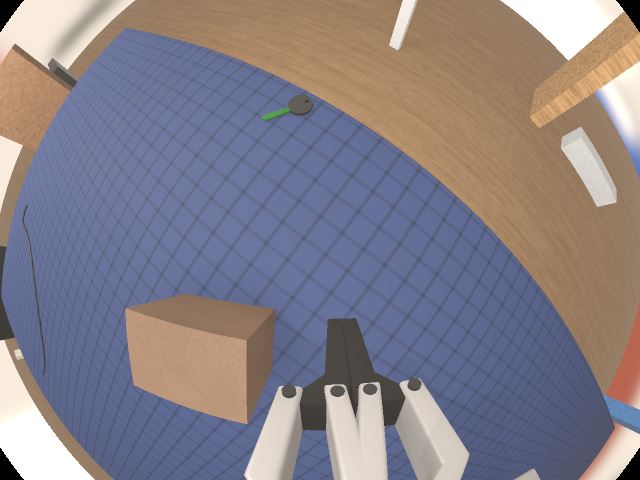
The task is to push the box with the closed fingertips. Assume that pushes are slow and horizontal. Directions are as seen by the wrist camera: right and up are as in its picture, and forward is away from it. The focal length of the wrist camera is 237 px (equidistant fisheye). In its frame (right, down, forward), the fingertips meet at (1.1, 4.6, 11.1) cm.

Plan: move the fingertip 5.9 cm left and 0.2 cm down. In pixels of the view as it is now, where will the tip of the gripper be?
(228, 331)

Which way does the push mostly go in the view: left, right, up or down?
left

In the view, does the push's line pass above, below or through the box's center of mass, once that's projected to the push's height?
Above it

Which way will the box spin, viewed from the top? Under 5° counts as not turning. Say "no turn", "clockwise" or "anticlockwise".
anticlockwise

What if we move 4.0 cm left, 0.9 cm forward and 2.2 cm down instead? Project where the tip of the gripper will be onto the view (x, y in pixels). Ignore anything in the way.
(268, 360)

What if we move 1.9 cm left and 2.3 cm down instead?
(304, 371)

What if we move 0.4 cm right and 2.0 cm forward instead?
(345, 319)

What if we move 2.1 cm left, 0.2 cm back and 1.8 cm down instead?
(299, 365)
